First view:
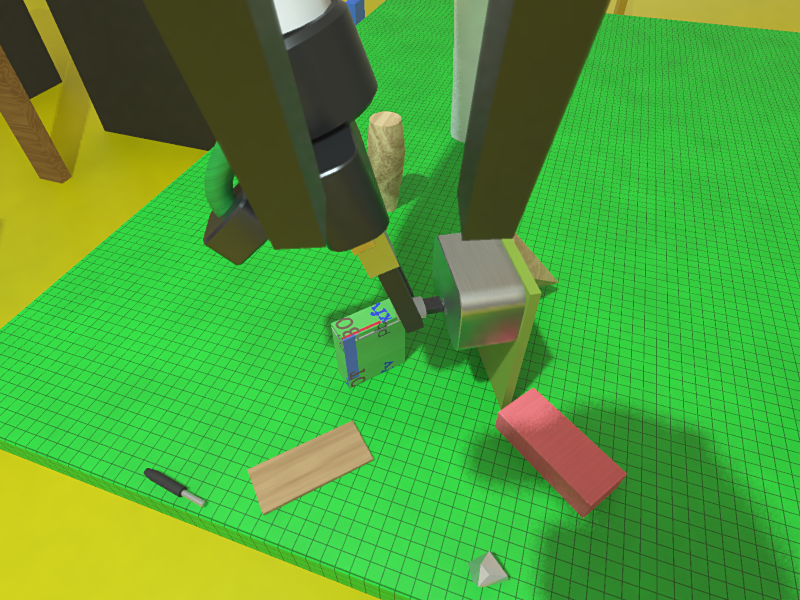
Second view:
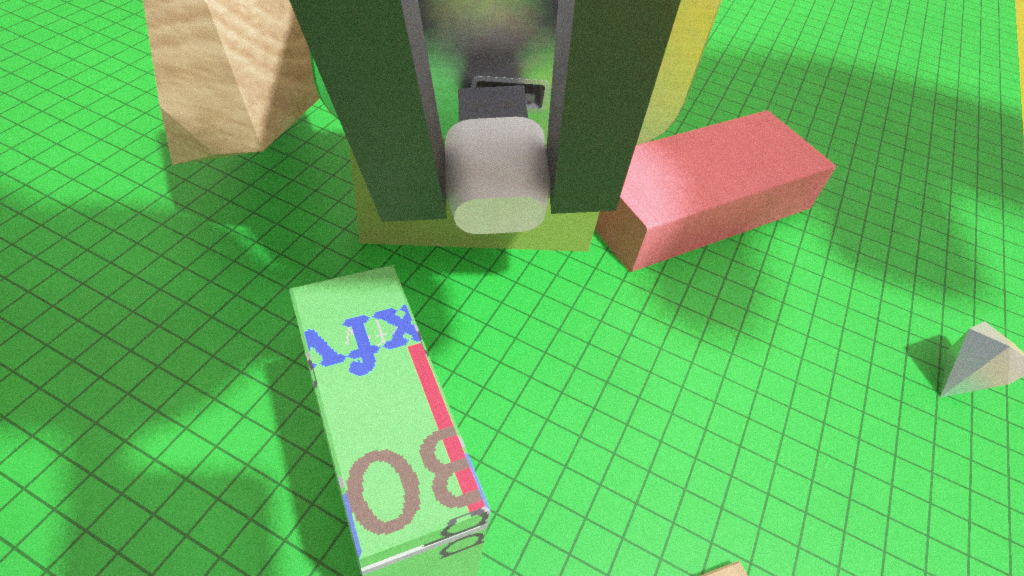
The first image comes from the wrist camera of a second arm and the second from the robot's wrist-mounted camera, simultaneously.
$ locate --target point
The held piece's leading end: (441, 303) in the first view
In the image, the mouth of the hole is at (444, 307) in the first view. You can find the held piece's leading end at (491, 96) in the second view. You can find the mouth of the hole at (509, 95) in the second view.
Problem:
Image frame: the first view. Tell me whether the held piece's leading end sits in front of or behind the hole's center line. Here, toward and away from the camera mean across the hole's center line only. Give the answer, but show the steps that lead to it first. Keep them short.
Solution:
The first view: leading end at (441, 303), hole at (444, 307)
The second view: leading end at (491, 96), hole at (509, 95)
Let g be the gap along the axis, d the offset away from the first view's camera, and s the offset downward in the first view
s ≈ -2.7 mm
In the first view it looks 1.7 mm out along the axis: 0.98 g + 0.21 d = 1.7
In the second view it looks -3.3 mm across the axis (right is positive): -0.79 d + 0.62 s = -3.3
Solving: g = 1.3 mm, d = 2.1 mm
Answer: behind
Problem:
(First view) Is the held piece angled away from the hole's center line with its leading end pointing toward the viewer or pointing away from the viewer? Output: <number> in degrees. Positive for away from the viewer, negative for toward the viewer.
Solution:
-1
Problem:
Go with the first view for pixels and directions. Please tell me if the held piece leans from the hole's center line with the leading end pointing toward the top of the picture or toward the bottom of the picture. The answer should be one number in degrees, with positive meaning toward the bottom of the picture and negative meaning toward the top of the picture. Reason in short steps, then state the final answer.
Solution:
Leading end at (441, 303)
10 mm back along its center line: (426, 306)
If it were straight, that would be at (426, 305)
The difference has a component of 0.5 px toward the bottom of the picture
At about 1.51 px/mm, that's 0.5 / 1.51 = 0.3 mm
Its rear end leans asin(0.3 / 10) = 2° that way, so its leading end points toward the top of the picture
Answer: -2
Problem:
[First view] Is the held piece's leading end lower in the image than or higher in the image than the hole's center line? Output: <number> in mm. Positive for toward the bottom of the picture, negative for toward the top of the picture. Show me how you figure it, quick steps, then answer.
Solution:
Leading end at (441, 303), hole at (444, 307)
Gap along the axis ≈ 1.3 mm
Pushed straight in, it lands at (443, 303)
Its miss has a component of 4.1 px toward the top of the picture
Scale that way ≈ 1.51 px/mm
Offset = 4.1 / 1.51 = 2.7 mm
Answer: -2.7
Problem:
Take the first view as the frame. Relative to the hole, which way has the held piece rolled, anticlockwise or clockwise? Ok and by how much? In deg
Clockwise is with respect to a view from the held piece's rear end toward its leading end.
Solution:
anticlockwise, 7°
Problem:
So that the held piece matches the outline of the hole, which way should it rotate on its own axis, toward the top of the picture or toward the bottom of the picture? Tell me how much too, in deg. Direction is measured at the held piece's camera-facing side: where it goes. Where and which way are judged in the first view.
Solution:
down, 7°
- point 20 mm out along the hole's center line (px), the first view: (414, 311)
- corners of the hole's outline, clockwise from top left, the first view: (442, 297), (446, 311), (446, 316), (441, 303)
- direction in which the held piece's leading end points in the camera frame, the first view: [0.98, -0.17, 0.12]
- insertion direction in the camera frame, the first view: [0.98, -0.14, 0.12]
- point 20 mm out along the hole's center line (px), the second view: (515, 164)
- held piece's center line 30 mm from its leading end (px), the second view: (499, 213)
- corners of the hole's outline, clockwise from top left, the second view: (476, 80), (545, 84), (541, 108), (474, 104)
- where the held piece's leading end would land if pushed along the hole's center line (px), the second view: (491, 92)
